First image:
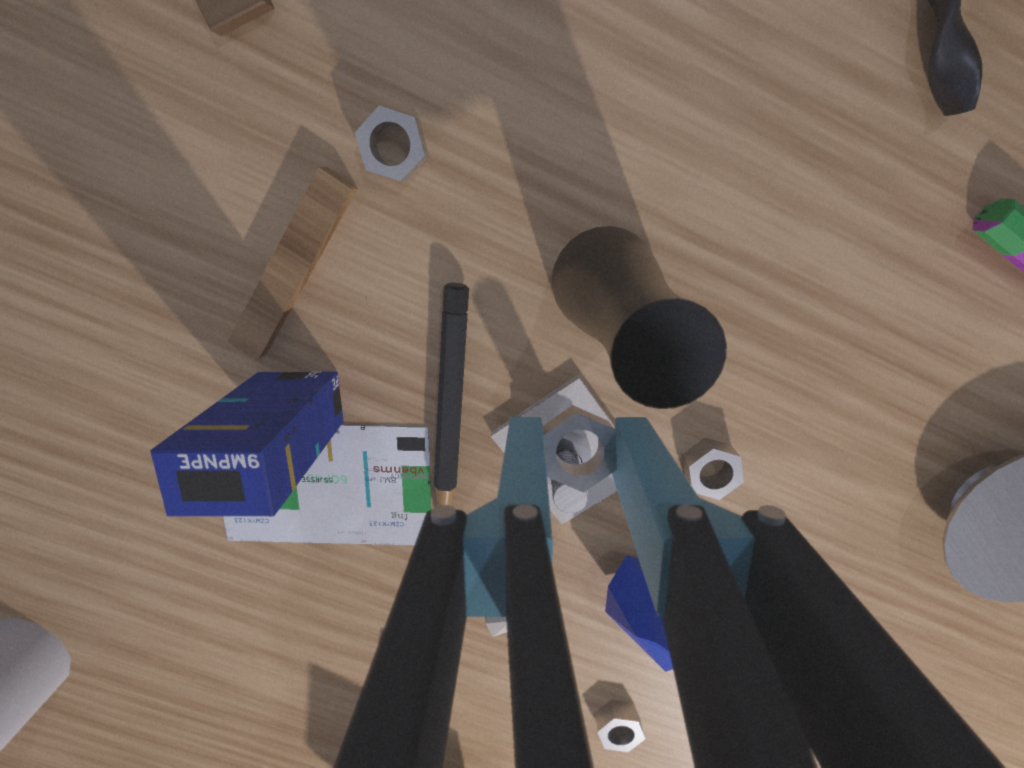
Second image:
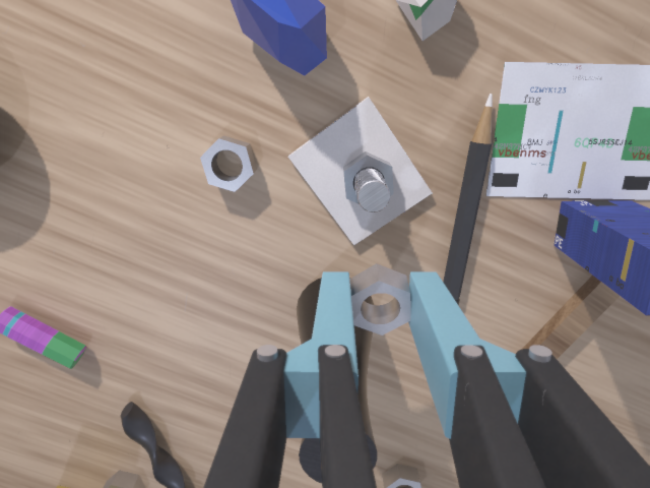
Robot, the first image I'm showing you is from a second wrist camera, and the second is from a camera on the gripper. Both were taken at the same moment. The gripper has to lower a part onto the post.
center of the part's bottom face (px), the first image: (575,442)
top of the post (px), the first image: (570,498)
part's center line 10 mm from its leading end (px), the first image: (579,452)
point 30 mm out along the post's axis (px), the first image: (579,555)
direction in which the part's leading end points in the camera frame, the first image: [0.00, -0.16, 0.99]
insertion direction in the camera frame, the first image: [0.01, -0.34, 0.94]
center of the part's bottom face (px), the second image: (378,290)
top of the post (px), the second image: (373,196)
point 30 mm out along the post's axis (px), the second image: (382,221)
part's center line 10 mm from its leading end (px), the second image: (380,308)
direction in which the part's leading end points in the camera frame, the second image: [0.02, -0.50, 0.86]
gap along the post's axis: 16.8 mm
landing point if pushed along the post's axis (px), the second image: (373,270)
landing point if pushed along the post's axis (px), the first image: (570,419)
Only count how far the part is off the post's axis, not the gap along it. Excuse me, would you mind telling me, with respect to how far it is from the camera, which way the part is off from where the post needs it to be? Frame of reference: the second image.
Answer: Too far from the camera
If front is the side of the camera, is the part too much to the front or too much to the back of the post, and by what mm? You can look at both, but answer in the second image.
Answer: Too much to the back, 27.5 mm.
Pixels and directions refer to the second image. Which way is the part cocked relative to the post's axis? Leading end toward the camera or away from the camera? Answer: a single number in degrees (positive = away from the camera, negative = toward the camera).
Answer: -9.8
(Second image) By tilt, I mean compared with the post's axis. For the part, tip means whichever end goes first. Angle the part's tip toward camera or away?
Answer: away
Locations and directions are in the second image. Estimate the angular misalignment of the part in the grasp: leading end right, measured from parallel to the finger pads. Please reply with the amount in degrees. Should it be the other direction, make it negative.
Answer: 0.7
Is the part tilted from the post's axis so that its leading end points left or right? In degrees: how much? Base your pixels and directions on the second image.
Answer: right, 3.5°
